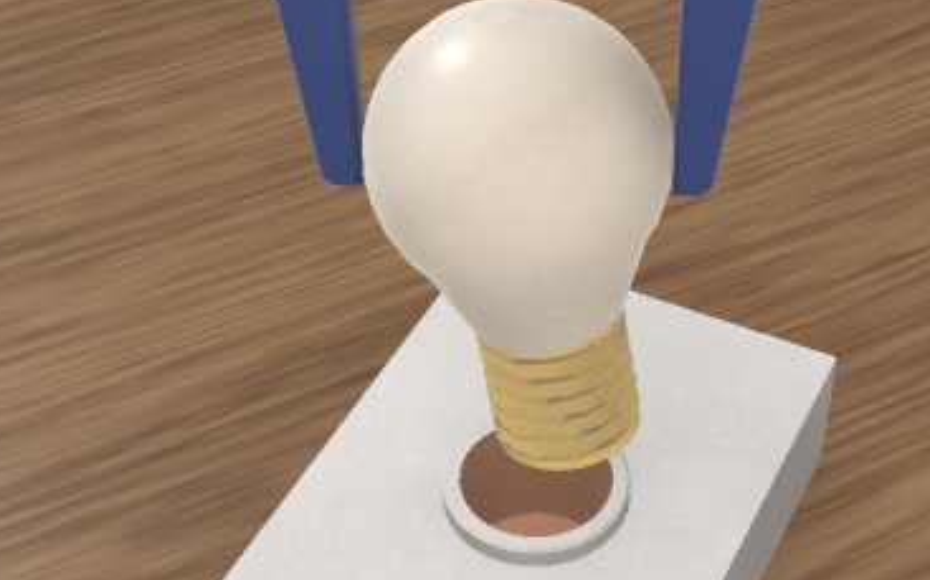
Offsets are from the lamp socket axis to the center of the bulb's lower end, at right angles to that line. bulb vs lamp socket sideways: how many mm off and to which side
3.8 mm, right
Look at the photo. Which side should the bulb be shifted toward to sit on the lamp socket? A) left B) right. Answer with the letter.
A
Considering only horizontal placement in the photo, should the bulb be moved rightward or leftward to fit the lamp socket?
It should be moved leftward.
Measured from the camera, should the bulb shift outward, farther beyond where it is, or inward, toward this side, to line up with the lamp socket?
Inward
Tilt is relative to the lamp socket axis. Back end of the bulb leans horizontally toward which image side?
Left
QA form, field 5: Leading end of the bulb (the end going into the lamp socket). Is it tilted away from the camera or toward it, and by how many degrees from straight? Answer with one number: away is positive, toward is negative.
-8°
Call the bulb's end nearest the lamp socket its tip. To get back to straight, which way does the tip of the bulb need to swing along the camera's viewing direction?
Away from the camera
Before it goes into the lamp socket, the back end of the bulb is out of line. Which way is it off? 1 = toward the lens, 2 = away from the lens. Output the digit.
2
